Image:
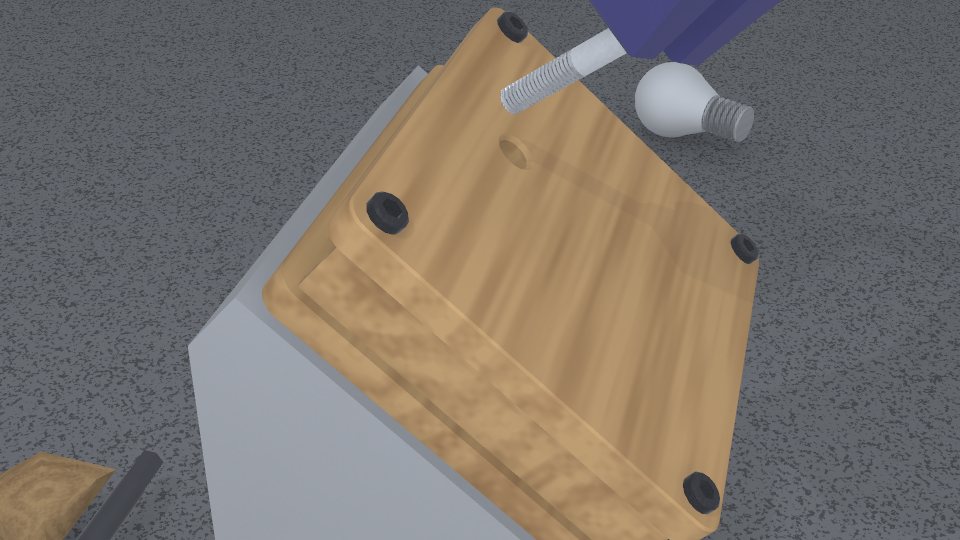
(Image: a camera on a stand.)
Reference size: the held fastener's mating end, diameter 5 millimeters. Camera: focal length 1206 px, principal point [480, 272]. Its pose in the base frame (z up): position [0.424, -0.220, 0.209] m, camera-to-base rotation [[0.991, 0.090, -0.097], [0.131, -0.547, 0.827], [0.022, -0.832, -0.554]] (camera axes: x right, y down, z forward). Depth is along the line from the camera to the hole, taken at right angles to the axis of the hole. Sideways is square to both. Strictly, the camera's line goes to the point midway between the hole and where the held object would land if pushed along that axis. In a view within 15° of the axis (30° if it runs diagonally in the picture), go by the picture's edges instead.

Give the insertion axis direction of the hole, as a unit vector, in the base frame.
[-0.63, 0.09, -0.77]
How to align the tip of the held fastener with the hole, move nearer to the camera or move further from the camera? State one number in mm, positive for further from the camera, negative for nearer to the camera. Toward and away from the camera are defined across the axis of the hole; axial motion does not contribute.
4
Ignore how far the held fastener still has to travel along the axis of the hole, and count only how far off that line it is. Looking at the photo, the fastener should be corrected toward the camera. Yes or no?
No
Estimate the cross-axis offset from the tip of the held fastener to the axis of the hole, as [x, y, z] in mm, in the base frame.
[6.2, 2.1, -4.8]
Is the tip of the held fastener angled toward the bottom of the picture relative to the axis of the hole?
no
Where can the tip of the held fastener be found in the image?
[509, 101]
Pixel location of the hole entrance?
[516, 151]
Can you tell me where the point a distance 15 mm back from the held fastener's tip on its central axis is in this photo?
[577, 63]
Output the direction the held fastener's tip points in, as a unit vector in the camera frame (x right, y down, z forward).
[-0.72, 0.33, 0.61]
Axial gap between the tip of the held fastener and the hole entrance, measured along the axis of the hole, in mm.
8 mm
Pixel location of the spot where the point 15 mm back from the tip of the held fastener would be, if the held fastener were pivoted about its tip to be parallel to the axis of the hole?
[568, 44]
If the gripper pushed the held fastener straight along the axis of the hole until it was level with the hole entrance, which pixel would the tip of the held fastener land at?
[480, 129]
